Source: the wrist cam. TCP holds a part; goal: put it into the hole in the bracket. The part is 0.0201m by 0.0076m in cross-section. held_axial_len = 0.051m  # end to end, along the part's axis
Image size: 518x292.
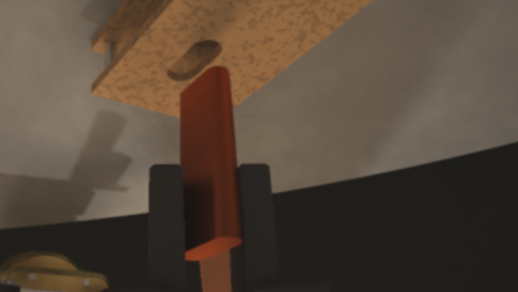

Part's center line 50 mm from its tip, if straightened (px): x=228, y=248
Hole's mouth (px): x=193, y=61

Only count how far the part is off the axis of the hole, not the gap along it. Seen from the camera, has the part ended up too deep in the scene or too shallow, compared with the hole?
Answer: Too shallow
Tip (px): x=204, y=85

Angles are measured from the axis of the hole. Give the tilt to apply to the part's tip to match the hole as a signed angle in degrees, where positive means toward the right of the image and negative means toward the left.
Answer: -5°

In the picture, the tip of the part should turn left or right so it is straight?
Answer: left
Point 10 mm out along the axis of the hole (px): x=197, y=87
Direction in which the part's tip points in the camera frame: [0.04, -0.82, 0.57]
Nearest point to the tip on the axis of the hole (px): x=198, y=92
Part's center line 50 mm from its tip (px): x=209, y=246

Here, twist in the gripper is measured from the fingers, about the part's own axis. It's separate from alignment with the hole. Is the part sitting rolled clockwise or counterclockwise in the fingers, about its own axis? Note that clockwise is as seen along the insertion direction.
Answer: Clockwise
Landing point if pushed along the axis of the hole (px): x=199, y=54

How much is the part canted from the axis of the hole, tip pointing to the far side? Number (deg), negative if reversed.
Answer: 5

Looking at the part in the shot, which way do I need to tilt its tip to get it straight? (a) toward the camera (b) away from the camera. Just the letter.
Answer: a
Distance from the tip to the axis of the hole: 3.7 mm
